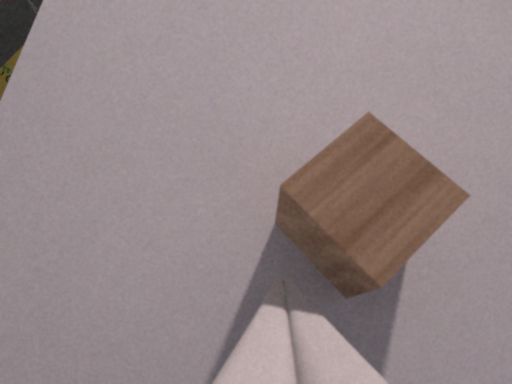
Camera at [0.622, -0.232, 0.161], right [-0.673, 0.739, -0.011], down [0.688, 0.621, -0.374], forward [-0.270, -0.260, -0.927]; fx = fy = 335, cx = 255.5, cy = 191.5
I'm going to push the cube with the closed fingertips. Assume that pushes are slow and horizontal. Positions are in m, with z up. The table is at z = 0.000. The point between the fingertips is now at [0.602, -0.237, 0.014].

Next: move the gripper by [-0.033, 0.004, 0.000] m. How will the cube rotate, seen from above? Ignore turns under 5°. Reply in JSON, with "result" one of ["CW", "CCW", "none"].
{"result": "none"}
